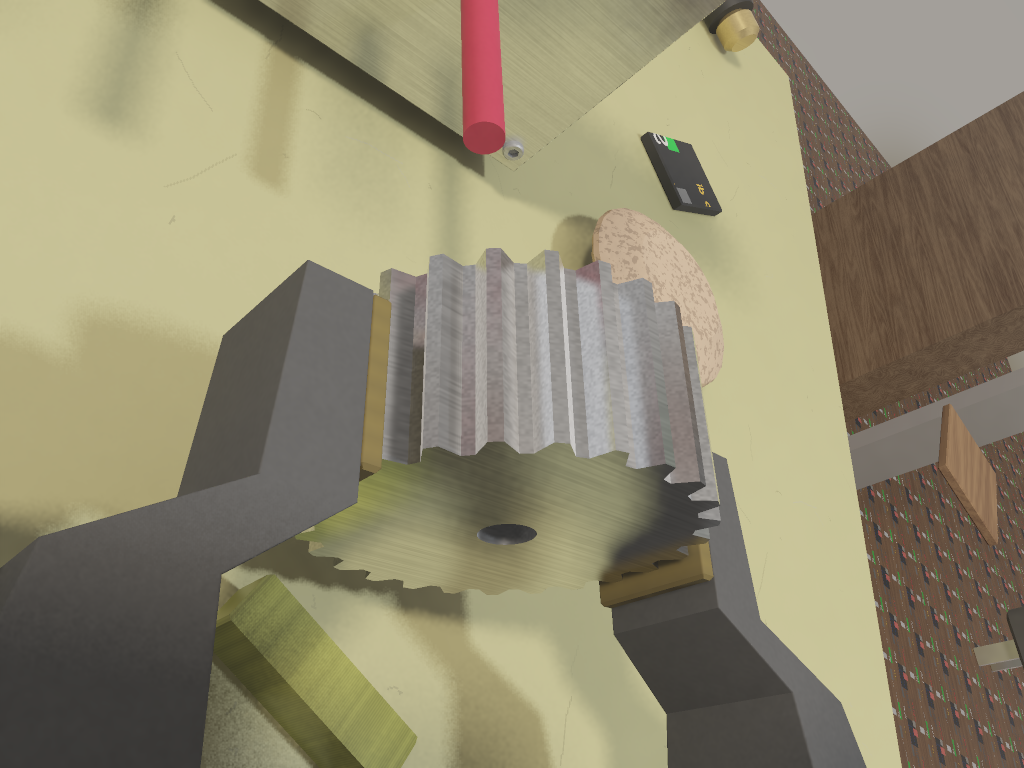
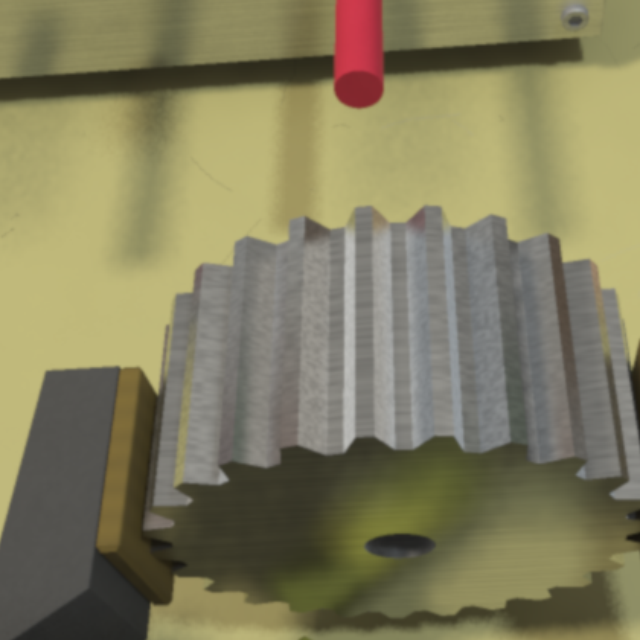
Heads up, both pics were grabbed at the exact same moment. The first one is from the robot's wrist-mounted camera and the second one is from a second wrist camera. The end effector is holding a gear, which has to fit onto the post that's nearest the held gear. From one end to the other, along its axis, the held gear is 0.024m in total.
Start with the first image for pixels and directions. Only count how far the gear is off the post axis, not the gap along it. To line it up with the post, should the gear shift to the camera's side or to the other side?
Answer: the camera's side
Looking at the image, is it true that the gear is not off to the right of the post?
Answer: No
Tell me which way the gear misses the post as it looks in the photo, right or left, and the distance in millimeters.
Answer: Right, 1.5 millimeters
